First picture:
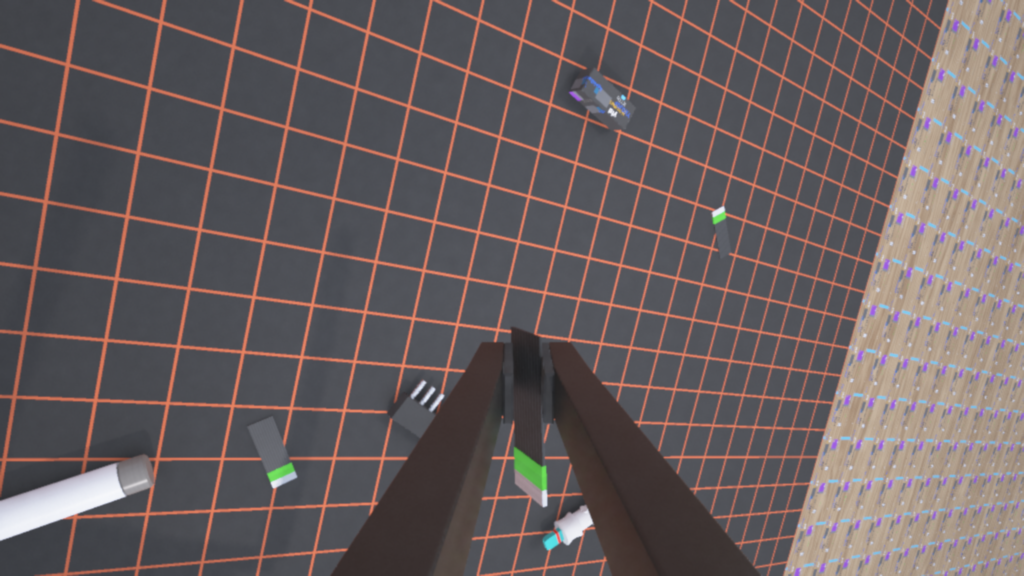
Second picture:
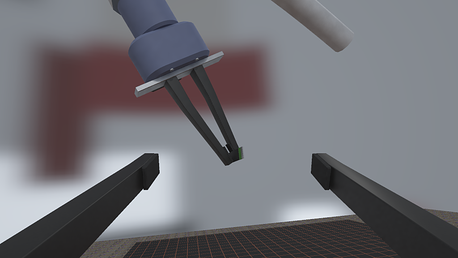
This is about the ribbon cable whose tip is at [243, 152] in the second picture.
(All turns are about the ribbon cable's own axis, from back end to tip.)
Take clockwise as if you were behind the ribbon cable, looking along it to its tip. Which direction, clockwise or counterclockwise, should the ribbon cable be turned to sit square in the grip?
Clockwise
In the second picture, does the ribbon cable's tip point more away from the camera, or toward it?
Toward
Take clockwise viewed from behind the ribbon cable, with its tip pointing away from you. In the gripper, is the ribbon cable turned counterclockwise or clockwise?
Counterclockwise
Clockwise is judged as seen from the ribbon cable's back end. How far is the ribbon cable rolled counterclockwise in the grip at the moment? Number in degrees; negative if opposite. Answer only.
+29
